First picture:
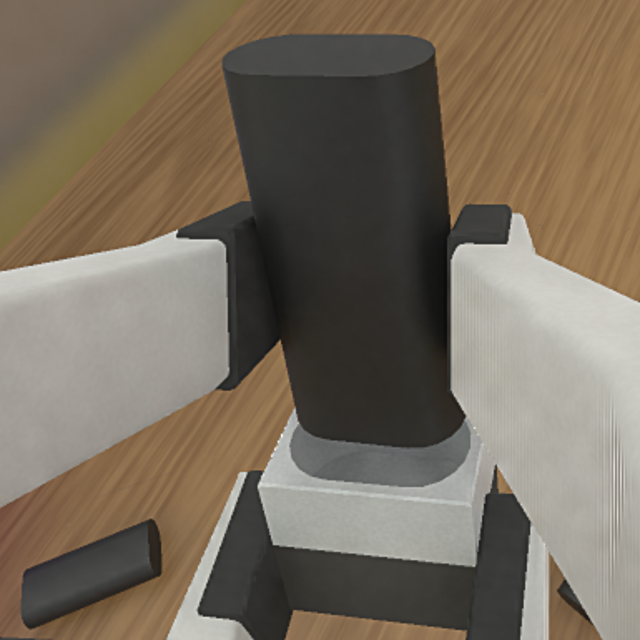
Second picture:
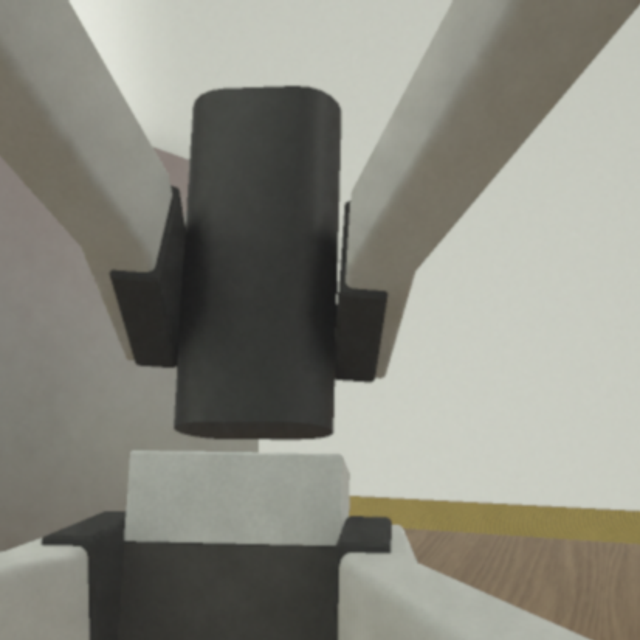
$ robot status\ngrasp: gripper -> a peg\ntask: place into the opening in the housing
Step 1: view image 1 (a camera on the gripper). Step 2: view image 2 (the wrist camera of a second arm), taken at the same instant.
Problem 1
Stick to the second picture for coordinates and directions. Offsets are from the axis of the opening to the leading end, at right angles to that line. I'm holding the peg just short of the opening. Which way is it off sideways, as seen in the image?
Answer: Right.
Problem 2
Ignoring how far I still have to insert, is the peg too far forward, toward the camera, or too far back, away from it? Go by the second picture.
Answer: It's too far back.
